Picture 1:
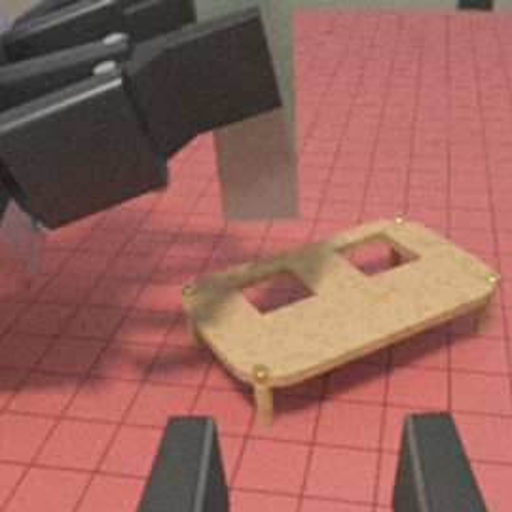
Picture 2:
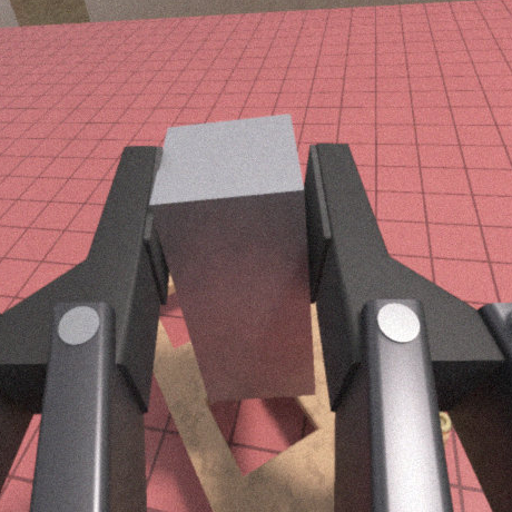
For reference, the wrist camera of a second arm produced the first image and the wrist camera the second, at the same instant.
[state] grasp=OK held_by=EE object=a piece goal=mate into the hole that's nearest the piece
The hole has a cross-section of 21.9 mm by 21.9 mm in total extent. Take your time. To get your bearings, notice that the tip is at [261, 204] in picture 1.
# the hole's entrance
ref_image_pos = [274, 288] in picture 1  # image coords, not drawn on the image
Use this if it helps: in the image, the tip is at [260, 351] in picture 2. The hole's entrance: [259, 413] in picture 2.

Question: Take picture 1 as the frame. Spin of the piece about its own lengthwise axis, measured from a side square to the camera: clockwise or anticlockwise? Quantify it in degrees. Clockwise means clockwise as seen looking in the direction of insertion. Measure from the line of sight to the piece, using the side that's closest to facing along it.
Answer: clockwise, 1.4°
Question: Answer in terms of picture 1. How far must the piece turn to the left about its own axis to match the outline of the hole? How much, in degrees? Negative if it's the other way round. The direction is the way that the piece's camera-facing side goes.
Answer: -28.3
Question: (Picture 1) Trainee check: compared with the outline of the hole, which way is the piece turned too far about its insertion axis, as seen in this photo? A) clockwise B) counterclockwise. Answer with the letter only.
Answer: A
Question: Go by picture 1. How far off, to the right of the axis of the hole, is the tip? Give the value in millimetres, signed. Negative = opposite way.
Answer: -2.4
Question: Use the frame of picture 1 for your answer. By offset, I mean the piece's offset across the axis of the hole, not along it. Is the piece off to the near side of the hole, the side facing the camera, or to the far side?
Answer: near
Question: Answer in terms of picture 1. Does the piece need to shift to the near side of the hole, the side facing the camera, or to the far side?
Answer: far
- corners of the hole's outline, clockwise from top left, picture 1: [231, 283], [286, 265], [319, 293], [262, 314]
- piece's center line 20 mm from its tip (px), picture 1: [255, 131]
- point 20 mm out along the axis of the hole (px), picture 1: [271, 232]
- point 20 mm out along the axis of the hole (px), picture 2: [251, 369]
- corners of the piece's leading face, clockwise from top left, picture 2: [213, 314], [304, 307], [315, 395], [209, 401]
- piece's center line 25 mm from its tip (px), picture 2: [247, 273]
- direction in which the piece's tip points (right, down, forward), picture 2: [0.13, 0.80, 0.58]
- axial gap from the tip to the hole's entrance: 30.6 mm
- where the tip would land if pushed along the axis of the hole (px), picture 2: [271, 421]
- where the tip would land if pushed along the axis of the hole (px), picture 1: [267, 293]
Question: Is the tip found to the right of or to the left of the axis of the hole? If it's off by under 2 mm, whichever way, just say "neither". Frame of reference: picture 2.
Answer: right
